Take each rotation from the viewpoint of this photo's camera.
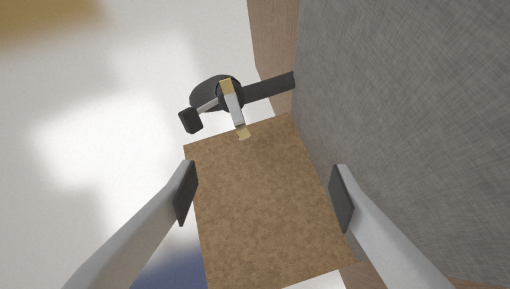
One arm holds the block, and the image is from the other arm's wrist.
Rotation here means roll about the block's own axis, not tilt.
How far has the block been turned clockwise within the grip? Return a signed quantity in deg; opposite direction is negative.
-10
